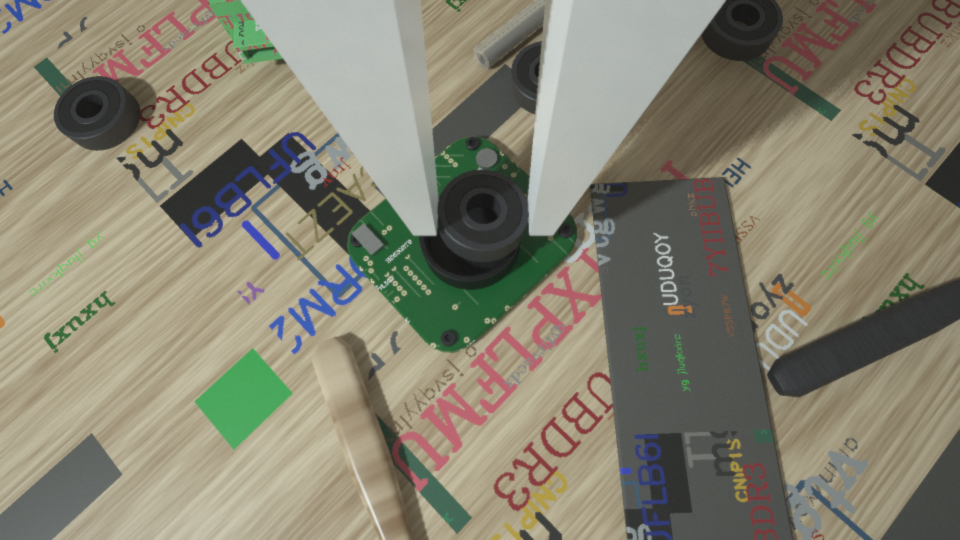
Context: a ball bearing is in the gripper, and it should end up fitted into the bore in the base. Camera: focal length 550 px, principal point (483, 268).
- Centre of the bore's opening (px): (469, 232)
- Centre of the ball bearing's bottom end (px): (481, 221)
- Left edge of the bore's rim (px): (427, 238)
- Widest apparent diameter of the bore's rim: 86 px
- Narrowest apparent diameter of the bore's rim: 79 px
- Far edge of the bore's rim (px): (464, 193)
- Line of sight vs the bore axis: 22 degrees
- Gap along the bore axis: 5 mm
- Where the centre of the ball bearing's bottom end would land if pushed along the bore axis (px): (482, 228)

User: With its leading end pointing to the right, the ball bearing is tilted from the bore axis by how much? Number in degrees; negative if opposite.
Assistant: -7

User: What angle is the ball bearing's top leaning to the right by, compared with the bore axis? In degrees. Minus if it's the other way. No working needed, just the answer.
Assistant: 7

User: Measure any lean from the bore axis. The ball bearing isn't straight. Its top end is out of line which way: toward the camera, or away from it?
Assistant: away

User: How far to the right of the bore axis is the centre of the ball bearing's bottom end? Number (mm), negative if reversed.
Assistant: 4
